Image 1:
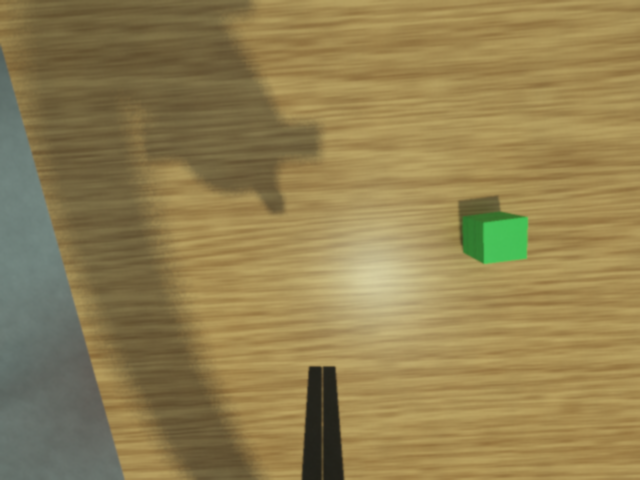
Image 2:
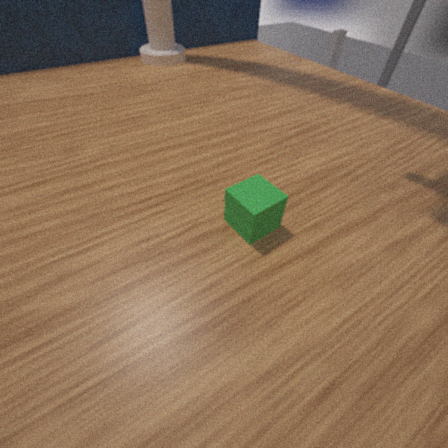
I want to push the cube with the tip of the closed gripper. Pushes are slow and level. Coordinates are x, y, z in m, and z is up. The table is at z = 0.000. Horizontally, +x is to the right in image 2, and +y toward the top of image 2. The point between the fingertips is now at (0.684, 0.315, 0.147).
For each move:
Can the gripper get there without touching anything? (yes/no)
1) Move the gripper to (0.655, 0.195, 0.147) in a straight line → yes
